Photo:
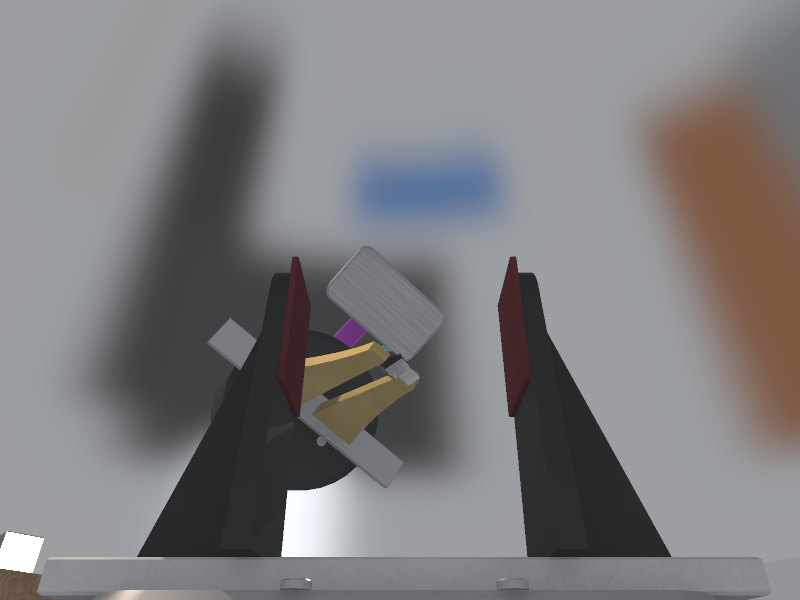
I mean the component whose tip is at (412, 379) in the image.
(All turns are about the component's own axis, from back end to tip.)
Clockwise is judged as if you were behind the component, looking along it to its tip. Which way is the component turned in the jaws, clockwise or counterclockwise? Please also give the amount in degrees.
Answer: 17 degrees counterclockwise
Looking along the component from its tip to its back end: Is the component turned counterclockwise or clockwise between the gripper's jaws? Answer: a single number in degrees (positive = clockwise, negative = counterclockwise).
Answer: +17
